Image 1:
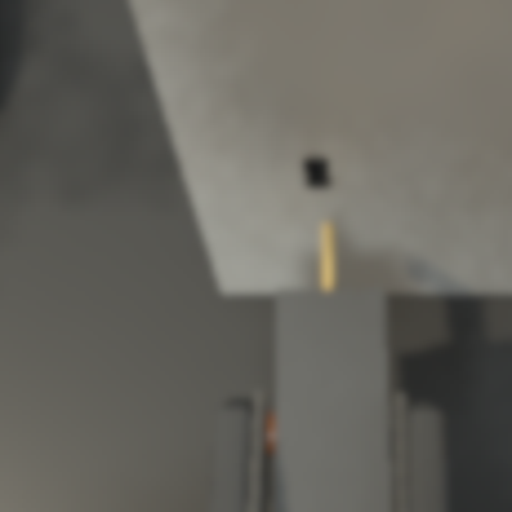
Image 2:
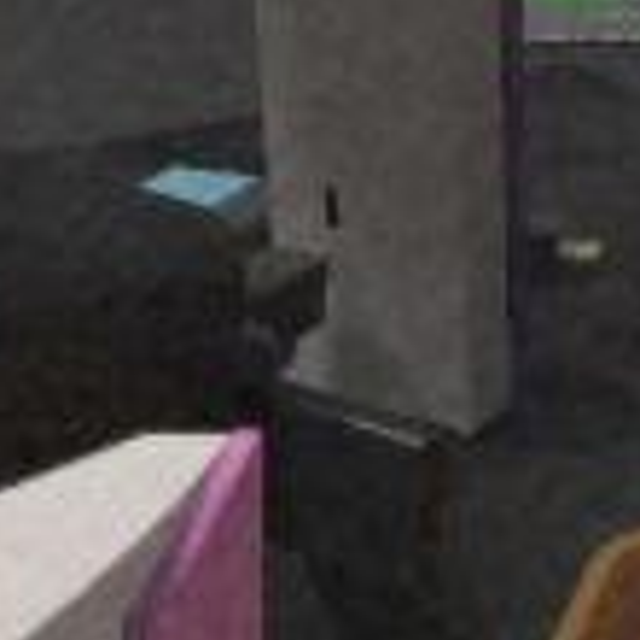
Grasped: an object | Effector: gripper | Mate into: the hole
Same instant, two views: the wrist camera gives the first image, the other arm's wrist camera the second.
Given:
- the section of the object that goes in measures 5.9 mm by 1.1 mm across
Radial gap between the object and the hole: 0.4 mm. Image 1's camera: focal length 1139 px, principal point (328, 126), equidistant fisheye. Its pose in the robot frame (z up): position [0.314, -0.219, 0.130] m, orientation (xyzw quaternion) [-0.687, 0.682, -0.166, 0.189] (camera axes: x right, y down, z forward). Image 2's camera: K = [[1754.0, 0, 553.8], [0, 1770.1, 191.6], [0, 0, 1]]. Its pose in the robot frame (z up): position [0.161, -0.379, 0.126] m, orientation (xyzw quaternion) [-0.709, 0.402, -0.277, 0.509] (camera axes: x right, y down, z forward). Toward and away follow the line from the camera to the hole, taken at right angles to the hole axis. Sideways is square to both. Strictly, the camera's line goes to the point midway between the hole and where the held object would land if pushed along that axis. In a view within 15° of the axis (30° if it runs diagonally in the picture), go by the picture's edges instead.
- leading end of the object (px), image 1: (327, 233)
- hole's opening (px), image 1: (317, 173)
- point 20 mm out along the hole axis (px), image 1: (312, 376)
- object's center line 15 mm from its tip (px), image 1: (330, 376)
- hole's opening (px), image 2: (332, 208)
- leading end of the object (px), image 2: (329, 264)
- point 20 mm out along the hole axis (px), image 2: (247, 248)
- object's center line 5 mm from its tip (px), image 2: (310, 276)
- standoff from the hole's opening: 2.5 mm
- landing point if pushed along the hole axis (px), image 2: (339, 259)
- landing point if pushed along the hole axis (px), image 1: (328, 210)
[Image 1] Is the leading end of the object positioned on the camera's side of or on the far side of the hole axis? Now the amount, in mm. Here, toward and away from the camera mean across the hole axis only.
8.4 mm to the far side
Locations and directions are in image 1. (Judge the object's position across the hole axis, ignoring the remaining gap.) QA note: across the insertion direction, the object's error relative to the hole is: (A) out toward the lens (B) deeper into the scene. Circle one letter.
B
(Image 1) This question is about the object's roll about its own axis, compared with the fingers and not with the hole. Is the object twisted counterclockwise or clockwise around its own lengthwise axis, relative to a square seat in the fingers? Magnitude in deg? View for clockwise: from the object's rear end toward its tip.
Hard to tell from this view: probably between 14° clockwise and 22° counterclockwise. A closer look or another angle would help.
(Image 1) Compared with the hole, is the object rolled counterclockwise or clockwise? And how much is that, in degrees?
Unclear from this view: probably between 16° clockwise and 20° counterclockwise. I'd look again from closer, or from another side.
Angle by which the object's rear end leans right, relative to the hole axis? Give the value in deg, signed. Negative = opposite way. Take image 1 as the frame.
+2
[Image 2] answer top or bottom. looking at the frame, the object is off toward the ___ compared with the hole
bottom
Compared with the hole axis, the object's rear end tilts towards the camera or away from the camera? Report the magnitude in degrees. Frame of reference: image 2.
1° towards
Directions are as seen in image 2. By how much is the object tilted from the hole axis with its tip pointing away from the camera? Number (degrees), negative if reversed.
+1
